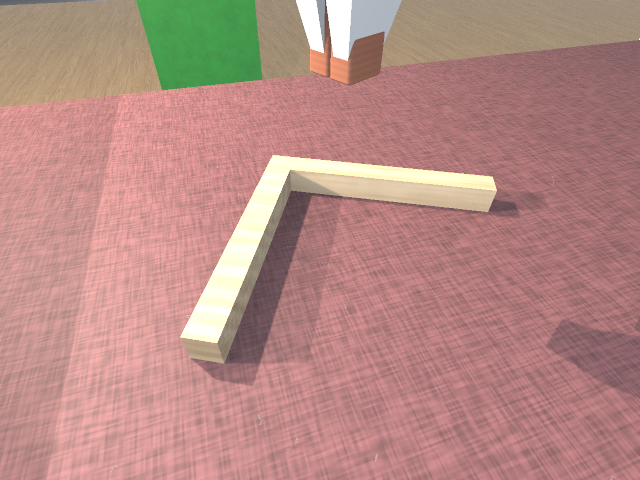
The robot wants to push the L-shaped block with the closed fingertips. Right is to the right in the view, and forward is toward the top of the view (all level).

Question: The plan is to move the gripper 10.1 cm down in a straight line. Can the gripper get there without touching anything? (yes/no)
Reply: no
